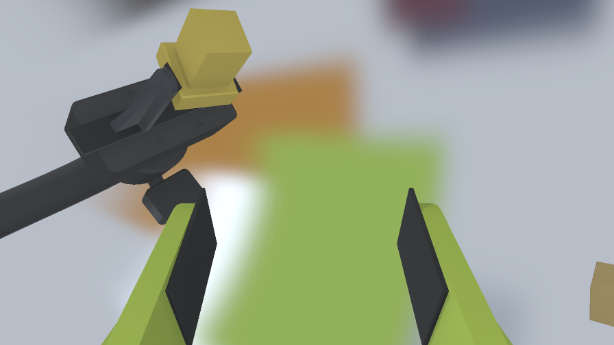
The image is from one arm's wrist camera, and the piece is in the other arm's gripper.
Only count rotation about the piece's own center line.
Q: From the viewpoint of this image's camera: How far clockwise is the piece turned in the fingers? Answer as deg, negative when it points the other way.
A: 15

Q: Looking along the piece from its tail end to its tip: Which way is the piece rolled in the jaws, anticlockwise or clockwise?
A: anticlockwise

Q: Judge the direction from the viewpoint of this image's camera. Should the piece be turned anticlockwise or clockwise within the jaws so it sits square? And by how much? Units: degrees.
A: anticlockwise, 15 degrees

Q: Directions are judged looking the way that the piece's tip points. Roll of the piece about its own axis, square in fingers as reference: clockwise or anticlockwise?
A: anticlockwise
